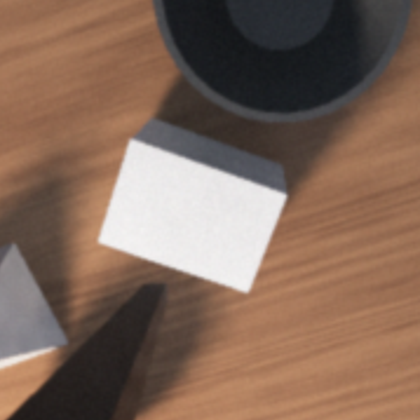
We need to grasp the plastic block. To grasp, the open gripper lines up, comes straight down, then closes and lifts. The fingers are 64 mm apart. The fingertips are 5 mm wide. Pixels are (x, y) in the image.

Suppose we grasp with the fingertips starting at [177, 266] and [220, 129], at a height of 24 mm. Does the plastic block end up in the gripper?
Yes.
